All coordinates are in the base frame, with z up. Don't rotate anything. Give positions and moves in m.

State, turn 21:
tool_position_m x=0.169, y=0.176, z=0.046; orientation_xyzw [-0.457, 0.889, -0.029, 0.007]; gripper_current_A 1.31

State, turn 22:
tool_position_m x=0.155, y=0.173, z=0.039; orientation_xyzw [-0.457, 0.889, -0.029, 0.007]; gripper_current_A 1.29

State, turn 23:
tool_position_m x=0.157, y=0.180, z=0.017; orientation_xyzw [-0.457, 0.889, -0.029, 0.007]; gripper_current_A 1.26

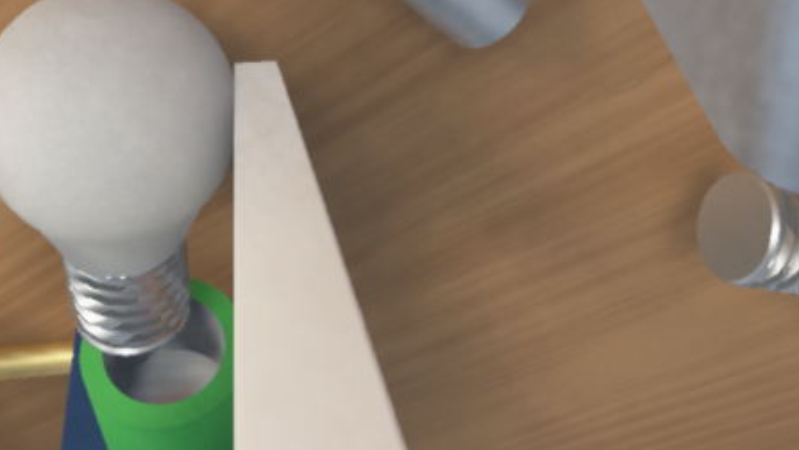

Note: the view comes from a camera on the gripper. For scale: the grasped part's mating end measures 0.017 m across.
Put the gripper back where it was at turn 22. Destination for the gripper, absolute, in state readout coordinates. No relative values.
x=0.155, y=0.173, z=0.039
